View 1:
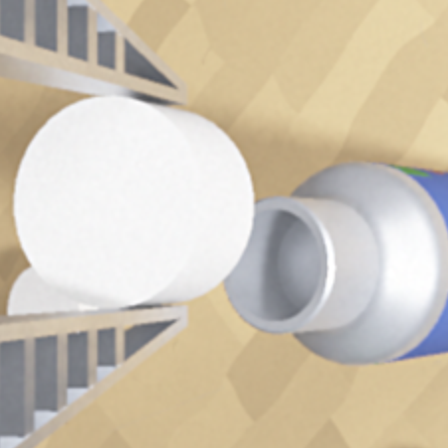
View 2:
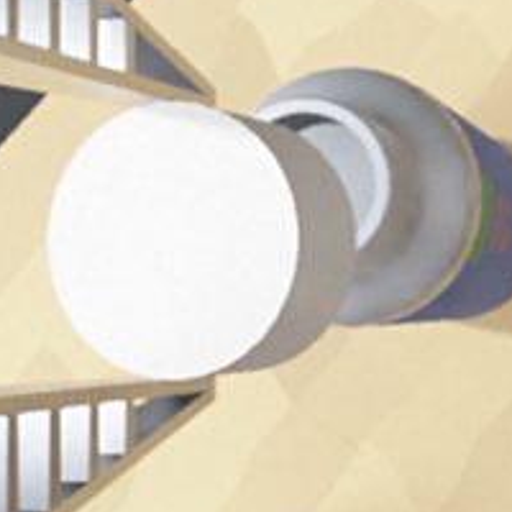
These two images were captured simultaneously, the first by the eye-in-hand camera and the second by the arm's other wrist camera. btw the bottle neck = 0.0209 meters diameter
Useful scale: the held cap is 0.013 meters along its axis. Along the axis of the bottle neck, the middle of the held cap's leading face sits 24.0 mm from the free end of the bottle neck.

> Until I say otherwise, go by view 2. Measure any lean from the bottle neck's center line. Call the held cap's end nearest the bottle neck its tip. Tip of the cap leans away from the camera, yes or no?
No

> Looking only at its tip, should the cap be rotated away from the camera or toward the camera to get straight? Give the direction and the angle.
Away from the camera, 11°
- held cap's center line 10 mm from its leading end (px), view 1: (122, 203)
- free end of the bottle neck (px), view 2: (304, 184)
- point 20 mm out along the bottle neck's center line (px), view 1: (185, 266)
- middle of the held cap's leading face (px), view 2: (241, 245)
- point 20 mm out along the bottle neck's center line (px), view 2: (252, 169)
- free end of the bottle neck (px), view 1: (274, 265)
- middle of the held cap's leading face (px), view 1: (164, 206)
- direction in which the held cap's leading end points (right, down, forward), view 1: [0.25, 0.00, 0.97]
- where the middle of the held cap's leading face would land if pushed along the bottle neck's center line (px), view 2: (304, 252)

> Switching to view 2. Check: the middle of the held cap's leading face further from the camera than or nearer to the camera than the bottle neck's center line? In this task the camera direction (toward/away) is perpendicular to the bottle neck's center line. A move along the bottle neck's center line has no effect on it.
nearer
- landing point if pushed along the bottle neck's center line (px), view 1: (274, 211)
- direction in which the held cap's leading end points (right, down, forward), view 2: [0.25, 0.00, 0.97]
